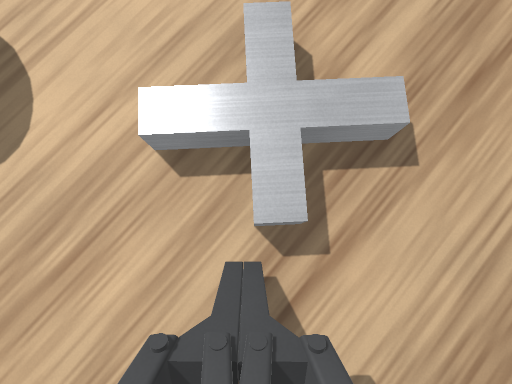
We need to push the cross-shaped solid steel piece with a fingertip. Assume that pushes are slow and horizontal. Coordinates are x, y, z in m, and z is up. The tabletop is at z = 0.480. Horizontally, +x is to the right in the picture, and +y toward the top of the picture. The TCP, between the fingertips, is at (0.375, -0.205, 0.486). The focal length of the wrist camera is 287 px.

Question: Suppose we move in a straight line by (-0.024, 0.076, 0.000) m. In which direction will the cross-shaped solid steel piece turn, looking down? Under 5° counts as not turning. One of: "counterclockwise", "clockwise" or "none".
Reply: clockwise
